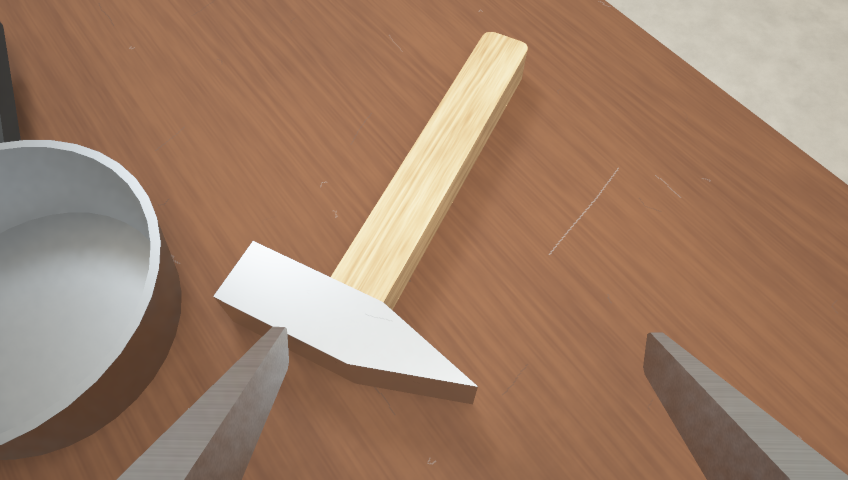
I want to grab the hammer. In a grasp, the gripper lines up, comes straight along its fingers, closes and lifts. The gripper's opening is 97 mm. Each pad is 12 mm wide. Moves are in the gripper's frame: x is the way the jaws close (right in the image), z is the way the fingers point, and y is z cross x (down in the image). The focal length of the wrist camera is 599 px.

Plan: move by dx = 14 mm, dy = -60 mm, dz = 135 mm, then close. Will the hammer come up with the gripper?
No

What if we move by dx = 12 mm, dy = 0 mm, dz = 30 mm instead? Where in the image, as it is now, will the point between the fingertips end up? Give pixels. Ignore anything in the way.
(498, 305)

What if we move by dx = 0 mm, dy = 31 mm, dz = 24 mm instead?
(459, 400)

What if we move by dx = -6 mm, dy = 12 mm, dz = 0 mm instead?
(444, 388)

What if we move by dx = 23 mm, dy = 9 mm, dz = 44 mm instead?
(525, 313)
